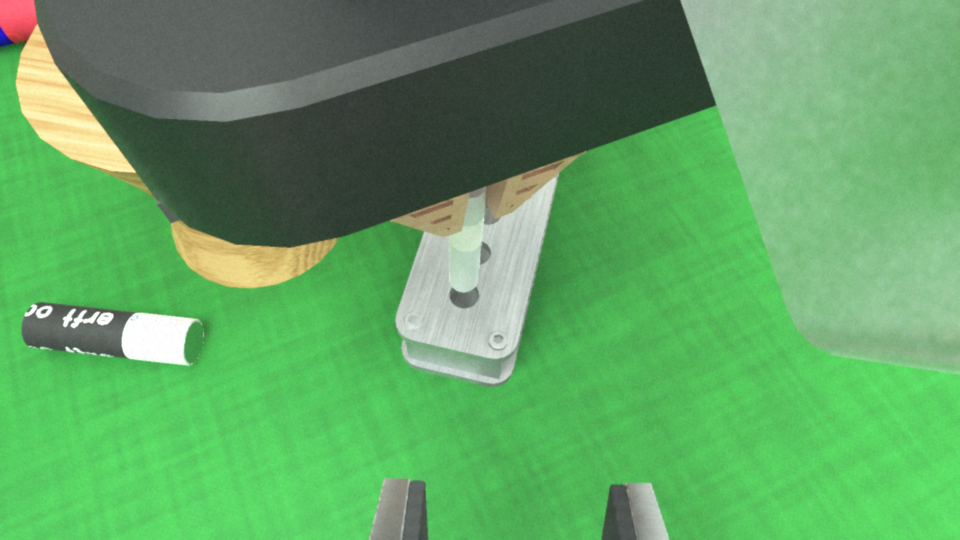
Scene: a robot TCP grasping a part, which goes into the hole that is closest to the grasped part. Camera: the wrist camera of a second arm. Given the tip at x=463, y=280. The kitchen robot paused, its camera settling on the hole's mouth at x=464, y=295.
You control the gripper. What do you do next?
It's lined up and straight, so slide it straight in.
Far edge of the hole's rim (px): x=464, y=281
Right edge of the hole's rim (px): x=479, y=294
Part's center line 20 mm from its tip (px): x=465, y=243
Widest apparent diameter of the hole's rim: 30 px
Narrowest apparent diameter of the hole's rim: 26 px
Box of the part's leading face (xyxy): [450, 269, 476, 292]
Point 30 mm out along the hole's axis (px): x=463, y=241
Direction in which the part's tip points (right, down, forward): [-0.05, 0.49, 0.87]
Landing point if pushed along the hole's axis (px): x=463, y=295
